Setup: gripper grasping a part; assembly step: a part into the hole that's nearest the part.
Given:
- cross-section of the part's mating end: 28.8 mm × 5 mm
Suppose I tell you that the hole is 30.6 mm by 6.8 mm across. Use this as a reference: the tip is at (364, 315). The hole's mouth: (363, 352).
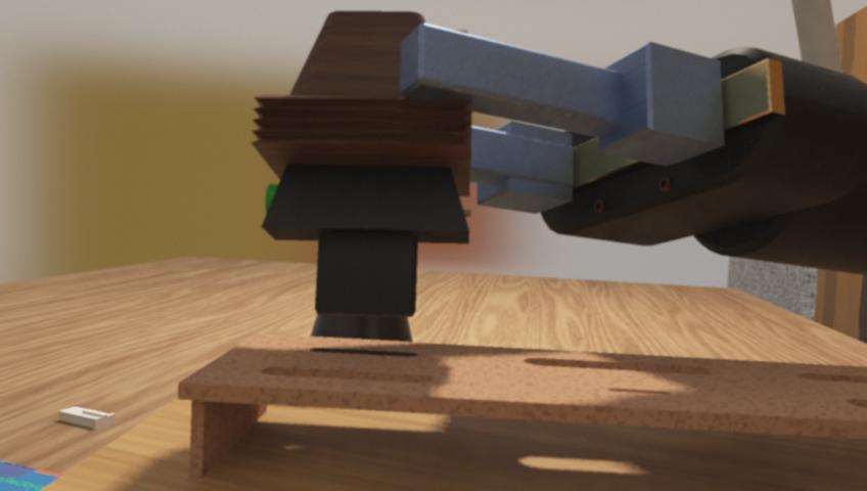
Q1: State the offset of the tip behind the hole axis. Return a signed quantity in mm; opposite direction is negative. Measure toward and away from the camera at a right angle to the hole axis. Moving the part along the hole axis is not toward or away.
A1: 0
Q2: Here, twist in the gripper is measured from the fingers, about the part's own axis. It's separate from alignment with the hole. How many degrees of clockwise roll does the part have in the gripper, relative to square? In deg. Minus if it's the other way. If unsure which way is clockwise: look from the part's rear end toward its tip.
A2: 28
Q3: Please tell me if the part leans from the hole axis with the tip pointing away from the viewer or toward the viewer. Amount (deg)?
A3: Toward, 15 degrees
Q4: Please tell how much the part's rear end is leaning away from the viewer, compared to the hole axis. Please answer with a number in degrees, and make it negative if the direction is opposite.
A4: 15
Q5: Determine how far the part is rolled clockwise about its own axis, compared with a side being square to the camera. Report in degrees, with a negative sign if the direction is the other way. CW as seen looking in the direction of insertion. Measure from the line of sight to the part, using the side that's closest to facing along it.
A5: 7
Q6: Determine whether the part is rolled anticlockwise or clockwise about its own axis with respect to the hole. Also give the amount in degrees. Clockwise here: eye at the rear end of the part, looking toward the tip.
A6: 0 degrees
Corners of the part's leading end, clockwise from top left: (316, 313), (411, 315), (412, 317), (319, 315)
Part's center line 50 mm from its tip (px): (372, 145)
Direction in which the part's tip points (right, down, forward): [-0.03, 0.98, -0.20]
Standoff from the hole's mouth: 10 mm
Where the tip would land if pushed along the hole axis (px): (363, 352)
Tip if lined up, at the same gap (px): (365, 315)
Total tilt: 15 degrees
